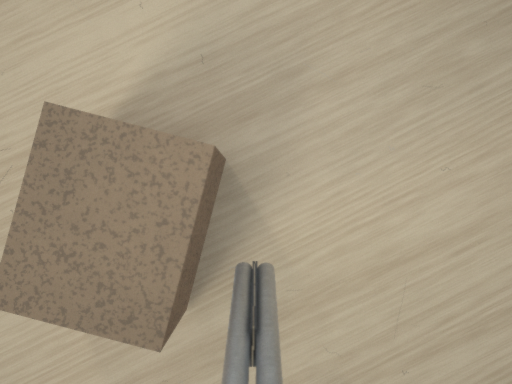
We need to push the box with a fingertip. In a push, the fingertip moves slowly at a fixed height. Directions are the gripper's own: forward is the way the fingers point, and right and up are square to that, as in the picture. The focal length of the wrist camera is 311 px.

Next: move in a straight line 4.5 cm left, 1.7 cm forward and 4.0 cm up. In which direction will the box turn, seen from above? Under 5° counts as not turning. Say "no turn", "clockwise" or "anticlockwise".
anticlockwise
